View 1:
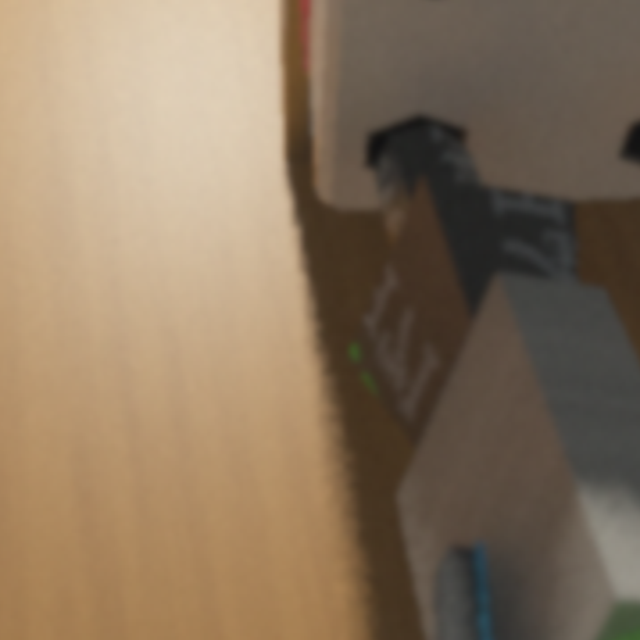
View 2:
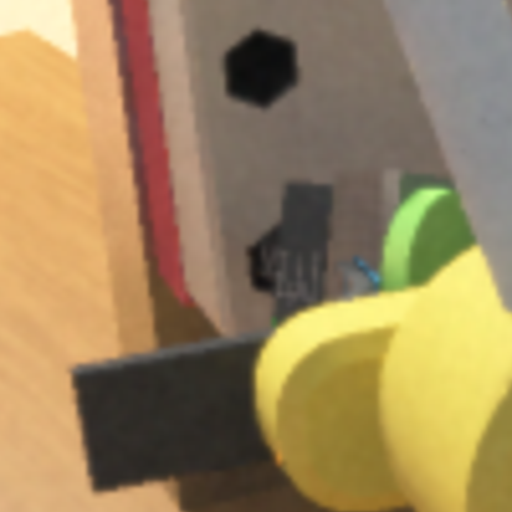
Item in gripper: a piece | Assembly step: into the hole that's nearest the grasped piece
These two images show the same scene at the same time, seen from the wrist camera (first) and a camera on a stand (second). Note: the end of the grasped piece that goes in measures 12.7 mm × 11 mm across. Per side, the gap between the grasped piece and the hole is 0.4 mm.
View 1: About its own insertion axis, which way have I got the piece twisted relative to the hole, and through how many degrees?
Clockwise, through 18 degrees.

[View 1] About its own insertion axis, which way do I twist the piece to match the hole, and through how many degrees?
Counterclockwise, through 18 degrees.

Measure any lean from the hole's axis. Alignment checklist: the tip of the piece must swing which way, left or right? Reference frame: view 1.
right

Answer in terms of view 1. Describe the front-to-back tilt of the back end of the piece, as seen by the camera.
Leaning toward the camera

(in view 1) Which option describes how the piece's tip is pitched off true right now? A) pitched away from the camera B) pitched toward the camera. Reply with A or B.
A

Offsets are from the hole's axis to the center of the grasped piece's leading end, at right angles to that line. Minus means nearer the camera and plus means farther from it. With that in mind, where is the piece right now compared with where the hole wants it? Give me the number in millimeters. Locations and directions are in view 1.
-2.1 mm

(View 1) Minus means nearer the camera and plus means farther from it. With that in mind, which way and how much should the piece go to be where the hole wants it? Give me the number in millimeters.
+2.1 mm

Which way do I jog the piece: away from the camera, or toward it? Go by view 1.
away
